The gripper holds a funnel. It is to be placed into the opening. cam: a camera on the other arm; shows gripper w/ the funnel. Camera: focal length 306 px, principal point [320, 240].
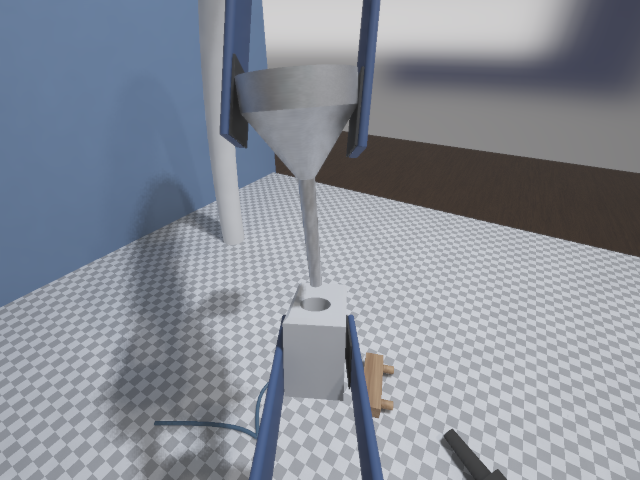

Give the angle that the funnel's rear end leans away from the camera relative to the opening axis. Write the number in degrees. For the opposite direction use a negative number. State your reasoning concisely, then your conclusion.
If it were straight, the funnel would be seen about 67° from end-on
It's seen about 58° from end-on
Its rear end leans 67 - 58 = 9° toward the camera, so its tip points away from the camera
So: -9
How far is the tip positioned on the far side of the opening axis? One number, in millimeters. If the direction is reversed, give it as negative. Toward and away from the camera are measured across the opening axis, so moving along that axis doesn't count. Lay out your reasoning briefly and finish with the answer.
Tip at [316, 283], opening at [315, 304]
Gap along the axis ≈ 10.9 mm
Pushed straight in, it lands at [316, 308]
Its miss has a component of 3.9 px toward the camera
Scale that way ≈ 1.07 px/mm
Offset = 3.9 / 1.07 = 3.6 mm
So: -3.6
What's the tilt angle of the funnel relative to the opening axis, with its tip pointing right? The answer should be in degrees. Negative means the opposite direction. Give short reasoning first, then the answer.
Tip at [316, 283]
50 mm back along its center line: [304, 161]
If it were straight, that would be at [316, 159]
The difference has a component of 11.8 px left
At about 2.77 px/mm, that's 11.8 / 2.77 = 4.3 mm
Its rear end leans asin(4.3 / 50) = 5° that way, so its tip points right
So: +5
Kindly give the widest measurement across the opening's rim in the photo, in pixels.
31 px
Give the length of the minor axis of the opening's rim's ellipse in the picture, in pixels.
14 px
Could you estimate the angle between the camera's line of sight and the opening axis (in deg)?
64°
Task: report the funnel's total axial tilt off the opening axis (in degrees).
10°
